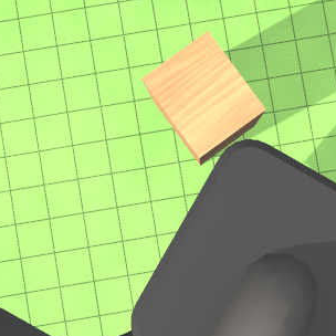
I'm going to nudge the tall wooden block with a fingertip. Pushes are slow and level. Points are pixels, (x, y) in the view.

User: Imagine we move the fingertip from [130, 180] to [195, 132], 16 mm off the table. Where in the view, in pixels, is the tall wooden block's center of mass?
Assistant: [203, 105]

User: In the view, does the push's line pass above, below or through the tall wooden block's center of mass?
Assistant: Below it

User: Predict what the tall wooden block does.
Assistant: It slides, and turns counterclockwise by about 25° (seen from above).
